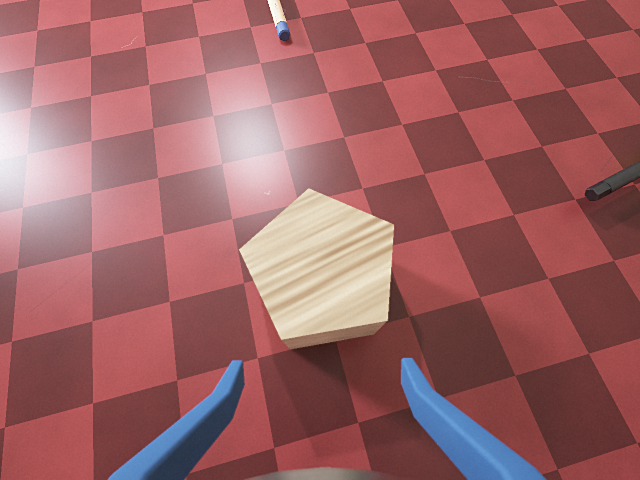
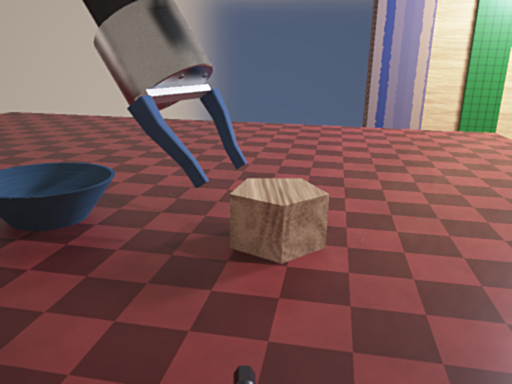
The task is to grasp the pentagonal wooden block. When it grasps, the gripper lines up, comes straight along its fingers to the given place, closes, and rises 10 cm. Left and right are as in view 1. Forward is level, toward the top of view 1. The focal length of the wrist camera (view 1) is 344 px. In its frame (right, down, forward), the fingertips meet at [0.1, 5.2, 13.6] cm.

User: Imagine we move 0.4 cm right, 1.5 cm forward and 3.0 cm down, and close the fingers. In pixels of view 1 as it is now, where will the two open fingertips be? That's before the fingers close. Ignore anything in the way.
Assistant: [268, 342] and [394, 340]

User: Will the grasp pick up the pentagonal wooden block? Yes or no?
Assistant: No

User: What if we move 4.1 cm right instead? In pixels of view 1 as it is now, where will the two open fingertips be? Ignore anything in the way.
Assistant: [349, 373] and [506, 371]

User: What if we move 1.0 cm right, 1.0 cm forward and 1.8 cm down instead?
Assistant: [276, 350] and [413, 348]
